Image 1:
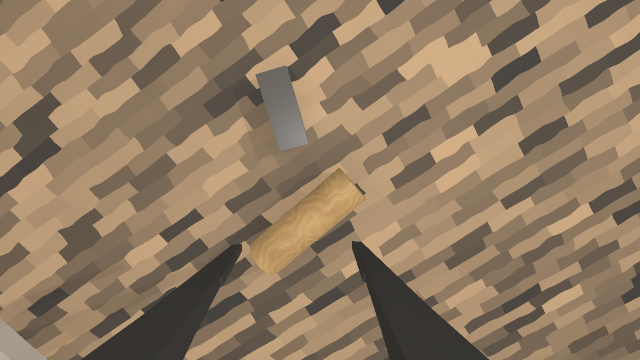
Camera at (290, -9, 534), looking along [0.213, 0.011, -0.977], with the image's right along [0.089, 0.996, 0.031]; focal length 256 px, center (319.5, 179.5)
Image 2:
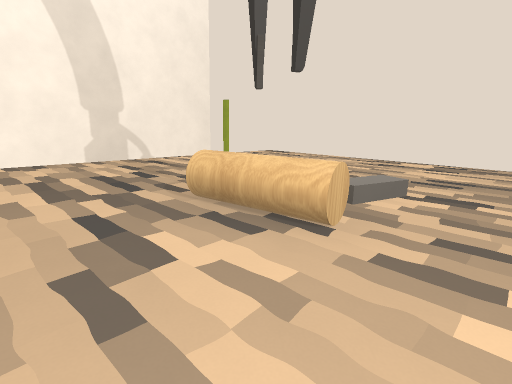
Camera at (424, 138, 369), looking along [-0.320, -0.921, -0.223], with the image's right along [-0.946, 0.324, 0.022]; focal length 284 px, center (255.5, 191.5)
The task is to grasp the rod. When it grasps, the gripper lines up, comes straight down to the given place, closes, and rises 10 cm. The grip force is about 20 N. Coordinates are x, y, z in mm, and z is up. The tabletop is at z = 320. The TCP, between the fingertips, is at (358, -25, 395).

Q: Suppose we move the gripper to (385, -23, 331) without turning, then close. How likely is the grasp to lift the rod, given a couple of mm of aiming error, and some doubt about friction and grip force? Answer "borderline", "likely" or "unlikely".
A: unlikely

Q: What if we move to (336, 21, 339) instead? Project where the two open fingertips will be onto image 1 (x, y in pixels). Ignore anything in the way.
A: (315, 181) and (397, 179)

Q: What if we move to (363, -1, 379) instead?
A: (285, 239) and (383, 237)

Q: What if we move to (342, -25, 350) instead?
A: (254, 199) and (341, 197)

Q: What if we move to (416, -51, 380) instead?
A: (222, 318) and (315, 315)

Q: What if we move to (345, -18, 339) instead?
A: (266, 197) and (348, 196)

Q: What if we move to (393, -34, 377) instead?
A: (242, 284) and (336, 281)

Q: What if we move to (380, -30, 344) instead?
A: (256, 243) and (336, 241)
